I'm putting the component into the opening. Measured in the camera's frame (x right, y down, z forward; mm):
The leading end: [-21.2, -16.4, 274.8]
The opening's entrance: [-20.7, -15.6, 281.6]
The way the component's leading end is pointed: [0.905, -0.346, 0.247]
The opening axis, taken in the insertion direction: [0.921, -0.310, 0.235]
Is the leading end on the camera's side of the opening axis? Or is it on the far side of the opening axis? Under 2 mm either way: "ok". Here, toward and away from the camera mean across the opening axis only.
Camera's side

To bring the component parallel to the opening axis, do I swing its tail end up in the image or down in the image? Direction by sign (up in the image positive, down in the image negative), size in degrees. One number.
2.2

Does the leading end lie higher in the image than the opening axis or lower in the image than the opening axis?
Higher

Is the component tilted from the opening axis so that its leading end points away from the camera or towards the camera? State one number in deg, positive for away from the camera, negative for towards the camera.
0.9
